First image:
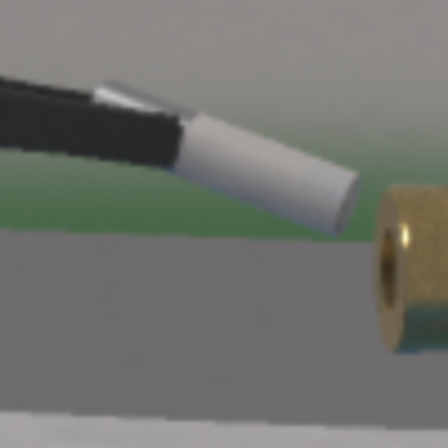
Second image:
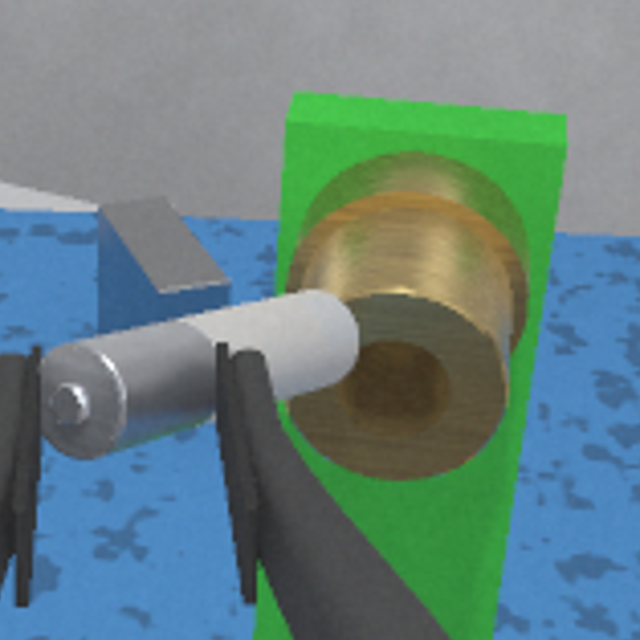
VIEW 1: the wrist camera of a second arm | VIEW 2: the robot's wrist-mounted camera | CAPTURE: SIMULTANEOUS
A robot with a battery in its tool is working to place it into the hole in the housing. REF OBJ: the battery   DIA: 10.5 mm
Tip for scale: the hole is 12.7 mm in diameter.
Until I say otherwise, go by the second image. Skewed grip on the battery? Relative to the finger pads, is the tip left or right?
right

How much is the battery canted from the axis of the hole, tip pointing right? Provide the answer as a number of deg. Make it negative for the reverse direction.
+25

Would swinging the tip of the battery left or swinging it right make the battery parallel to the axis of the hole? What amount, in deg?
left, 25 degrees

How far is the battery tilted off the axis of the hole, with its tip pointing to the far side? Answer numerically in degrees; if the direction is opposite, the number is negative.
+17

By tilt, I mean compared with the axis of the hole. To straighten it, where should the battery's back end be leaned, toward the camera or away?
It should be leaned away from the camera.

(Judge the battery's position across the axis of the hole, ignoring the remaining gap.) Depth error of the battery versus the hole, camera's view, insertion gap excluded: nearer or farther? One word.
nearer

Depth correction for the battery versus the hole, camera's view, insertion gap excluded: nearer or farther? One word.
farther
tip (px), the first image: [349, 206]
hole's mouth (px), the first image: [388, 270]
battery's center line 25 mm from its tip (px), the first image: [203, 150]
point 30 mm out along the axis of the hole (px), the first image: [191, 275]
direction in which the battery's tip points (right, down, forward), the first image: [0.94, 0.35, -0.04]
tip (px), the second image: [317, 337]
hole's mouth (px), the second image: [393, 389]
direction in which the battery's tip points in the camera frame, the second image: [0.57, -0.15, 0.81]
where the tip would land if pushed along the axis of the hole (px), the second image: [321, 316]
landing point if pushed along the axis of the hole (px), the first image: [379, 206]

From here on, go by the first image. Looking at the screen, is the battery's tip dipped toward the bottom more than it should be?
Yes
